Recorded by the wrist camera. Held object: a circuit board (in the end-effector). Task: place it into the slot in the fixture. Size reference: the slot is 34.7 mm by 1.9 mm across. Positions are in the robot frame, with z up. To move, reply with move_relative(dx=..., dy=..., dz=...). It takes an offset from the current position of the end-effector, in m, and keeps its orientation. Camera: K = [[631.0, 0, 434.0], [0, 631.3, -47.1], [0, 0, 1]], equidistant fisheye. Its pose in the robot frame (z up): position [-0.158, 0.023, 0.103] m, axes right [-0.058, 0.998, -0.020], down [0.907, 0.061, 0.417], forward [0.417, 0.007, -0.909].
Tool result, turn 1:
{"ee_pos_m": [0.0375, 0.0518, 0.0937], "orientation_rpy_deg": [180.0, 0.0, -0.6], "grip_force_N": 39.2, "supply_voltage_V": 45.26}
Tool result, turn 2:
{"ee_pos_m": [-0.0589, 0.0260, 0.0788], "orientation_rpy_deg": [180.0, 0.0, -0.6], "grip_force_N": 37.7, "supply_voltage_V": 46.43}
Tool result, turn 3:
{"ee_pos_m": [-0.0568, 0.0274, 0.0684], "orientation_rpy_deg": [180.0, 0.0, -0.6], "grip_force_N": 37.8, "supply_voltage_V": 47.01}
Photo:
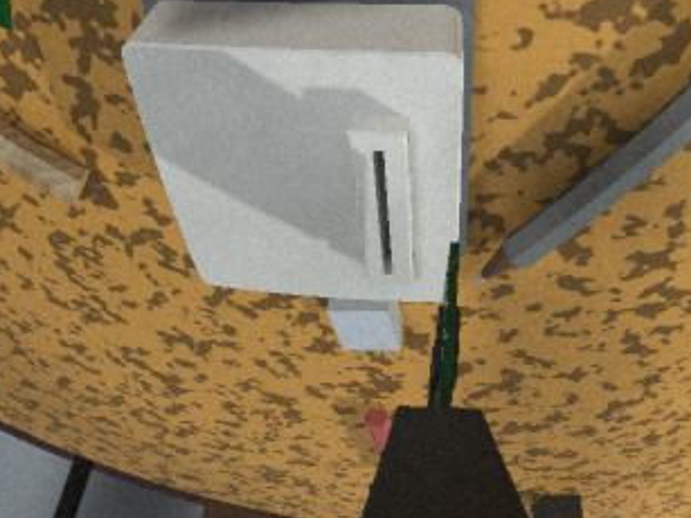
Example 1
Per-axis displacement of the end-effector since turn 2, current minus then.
[0.0021, 0.0014, -0.0104]

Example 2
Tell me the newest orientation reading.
[180.0, 0.0, -0.6]
